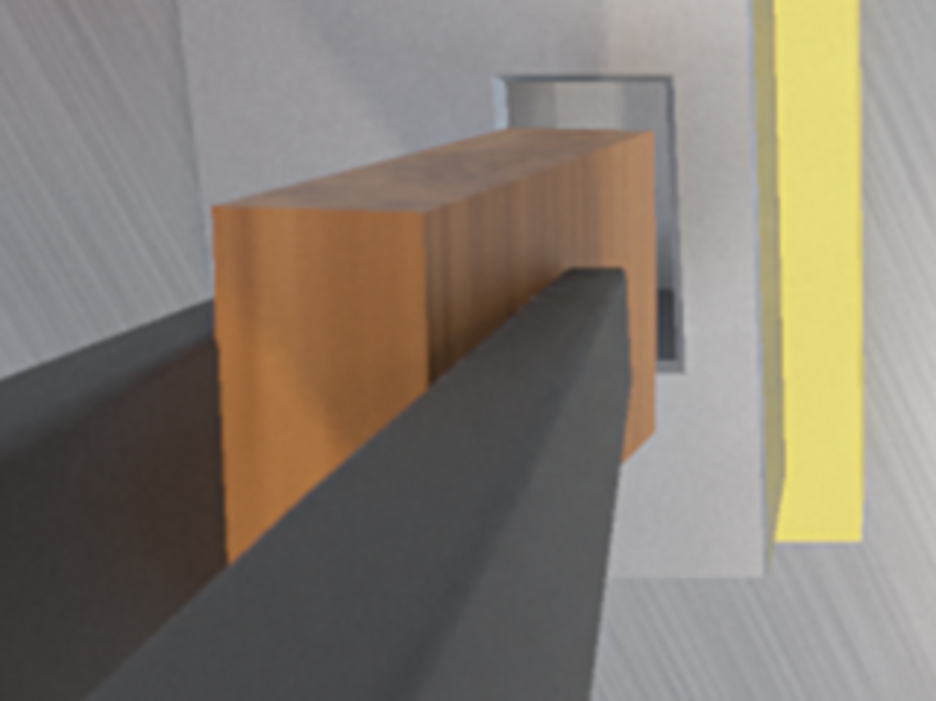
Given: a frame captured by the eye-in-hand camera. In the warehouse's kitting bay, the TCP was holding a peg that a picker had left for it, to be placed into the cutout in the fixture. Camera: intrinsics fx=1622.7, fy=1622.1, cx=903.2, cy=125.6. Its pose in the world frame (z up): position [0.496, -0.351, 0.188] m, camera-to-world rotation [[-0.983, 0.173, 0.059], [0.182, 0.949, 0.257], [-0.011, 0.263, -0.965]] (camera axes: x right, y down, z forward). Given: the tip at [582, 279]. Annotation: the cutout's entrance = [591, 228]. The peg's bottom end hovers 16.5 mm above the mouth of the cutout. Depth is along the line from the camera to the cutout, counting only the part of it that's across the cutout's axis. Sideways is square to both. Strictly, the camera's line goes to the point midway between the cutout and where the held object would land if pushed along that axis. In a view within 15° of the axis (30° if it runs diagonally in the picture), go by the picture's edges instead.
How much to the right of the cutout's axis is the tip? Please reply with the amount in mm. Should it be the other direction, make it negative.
1.8
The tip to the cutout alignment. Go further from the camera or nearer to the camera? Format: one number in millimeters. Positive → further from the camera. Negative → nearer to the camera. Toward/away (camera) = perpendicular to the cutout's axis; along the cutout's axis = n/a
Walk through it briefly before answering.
Tip at [582, 279], cutout at [591, 228]
Gap along the axis ≈ 16.5 mm
Pushed straight in, it lands at [617, 219]
Its miss has a component of 20.2 px nearer to the camera
Scale that way ≈ 9.61 px/mm
Offset = 20.2 / 9.61 = 2.1 mm
=> 2.1
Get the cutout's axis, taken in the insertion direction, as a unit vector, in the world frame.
[0.00, 0.00, -1.00]
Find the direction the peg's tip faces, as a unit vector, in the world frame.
[-0.09, 0.18, -0.98]
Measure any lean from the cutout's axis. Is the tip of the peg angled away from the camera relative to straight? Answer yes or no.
yes
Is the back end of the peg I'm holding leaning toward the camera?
Yes.
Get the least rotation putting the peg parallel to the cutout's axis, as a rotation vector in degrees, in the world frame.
[-11, -5, 0]
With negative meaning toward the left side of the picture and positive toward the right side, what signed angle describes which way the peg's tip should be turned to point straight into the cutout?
-11°
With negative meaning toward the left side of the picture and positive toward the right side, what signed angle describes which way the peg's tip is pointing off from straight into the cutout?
+11°
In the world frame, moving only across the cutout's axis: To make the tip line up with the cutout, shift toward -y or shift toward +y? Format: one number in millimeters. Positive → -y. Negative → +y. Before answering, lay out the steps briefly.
Move to the right ≈ -1.8 mm, along [-0.75, 0.67, 0.00]
Move further from the camera ≈ 2.1 mm, along [0.67, 0.75, 0.00]
y: -1.8 × 0.67 + 2.1 × 0.75 = 0.4 mm
=> -0.4
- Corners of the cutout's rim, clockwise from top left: [502, 84], [663, 84], [675, 365], [522, 364]
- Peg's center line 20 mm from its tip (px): [496, 330]
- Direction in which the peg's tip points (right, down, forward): [0.13, -0.10, 0.99]
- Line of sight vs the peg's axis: 22°
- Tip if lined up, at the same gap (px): [554, 288]
